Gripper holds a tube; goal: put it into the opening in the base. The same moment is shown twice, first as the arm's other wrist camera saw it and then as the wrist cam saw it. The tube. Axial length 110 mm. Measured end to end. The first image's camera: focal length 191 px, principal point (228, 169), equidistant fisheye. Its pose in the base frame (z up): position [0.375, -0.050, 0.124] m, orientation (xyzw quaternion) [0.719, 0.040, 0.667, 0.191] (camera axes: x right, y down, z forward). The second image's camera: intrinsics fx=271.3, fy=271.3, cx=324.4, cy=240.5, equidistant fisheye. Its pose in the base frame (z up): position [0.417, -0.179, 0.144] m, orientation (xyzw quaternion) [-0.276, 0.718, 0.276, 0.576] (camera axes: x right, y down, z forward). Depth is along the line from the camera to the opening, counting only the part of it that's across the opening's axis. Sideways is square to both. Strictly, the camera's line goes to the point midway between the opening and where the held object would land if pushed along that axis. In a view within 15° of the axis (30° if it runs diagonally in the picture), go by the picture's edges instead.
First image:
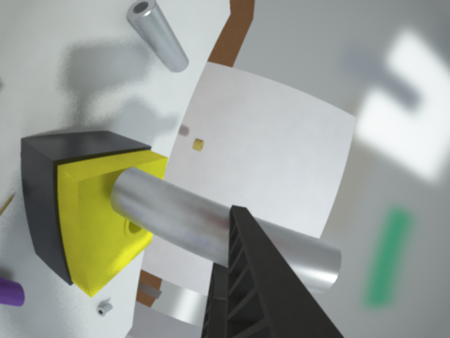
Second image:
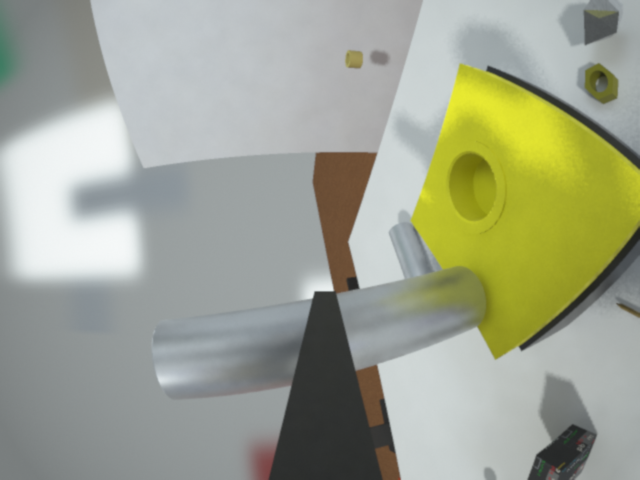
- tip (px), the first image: (127, 190)
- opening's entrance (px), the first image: (140, 217)
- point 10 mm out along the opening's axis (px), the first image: (151, 223)
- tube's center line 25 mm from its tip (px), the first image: (165, 210)
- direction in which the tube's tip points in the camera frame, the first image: [-0.93, -0.34, 0.12]
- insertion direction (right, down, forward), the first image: [-0.93, -0.34, 0.12]
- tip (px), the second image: (462, 298)
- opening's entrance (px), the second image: (469, 187)
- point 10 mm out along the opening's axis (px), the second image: (451, 188)
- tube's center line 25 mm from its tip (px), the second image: (412, 314)
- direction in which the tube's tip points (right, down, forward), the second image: [0.96, -0.14, 0.24]
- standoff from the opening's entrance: 6.1 mm
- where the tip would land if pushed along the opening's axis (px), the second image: (473, 294)
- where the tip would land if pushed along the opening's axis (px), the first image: (119, 186)
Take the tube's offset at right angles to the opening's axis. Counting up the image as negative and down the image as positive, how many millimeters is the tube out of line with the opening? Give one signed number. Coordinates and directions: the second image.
+42.4 mm
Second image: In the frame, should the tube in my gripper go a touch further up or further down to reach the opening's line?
up
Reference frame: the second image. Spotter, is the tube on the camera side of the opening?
No
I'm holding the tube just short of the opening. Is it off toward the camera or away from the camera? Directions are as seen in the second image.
It's off away from the camera.
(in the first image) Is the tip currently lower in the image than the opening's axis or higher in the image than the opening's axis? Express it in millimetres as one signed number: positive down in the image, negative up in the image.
-10.7
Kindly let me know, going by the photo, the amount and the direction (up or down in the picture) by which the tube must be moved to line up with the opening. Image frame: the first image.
Down, 10.7 mm
